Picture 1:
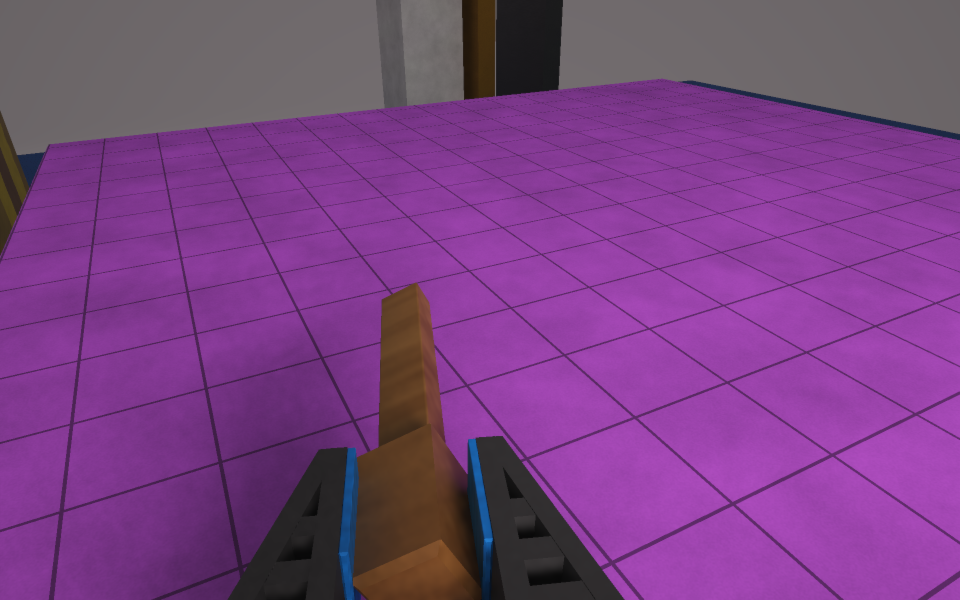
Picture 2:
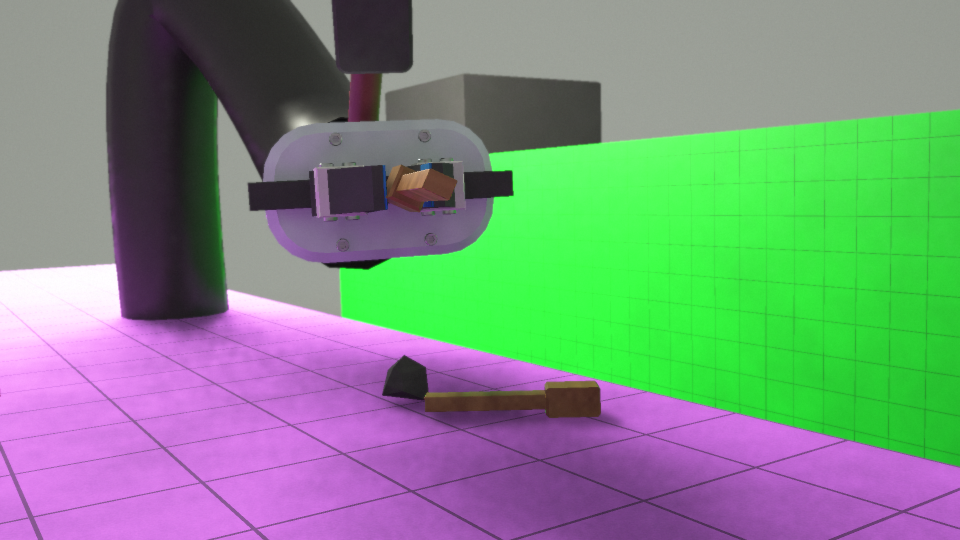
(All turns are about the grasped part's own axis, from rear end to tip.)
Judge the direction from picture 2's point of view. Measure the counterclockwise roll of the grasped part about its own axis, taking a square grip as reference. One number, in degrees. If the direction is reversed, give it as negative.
-27
